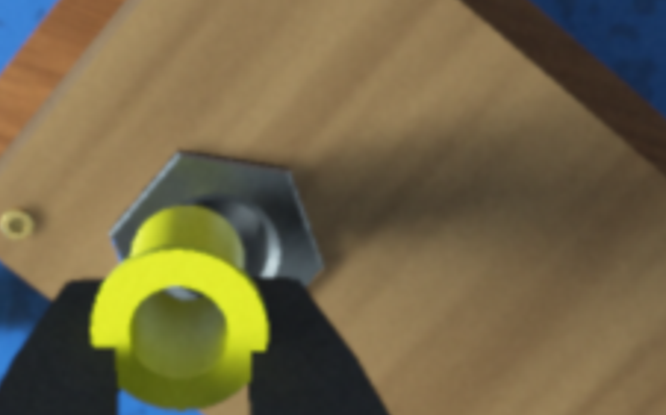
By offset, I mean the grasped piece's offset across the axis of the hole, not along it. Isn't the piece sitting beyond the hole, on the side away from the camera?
No
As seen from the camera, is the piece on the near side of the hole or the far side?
near
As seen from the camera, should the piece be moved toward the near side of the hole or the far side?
far
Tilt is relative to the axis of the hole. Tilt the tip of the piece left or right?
Left
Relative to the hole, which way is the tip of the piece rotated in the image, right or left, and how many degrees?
Right, 3 degrees
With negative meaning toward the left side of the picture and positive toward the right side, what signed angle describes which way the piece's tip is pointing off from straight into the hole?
+3°
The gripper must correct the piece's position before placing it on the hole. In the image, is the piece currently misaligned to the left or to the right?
To the left
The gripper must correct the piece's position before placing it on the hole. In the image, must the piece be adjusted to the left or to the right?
To the right
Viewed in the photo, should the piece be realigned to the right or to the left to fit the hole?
Right
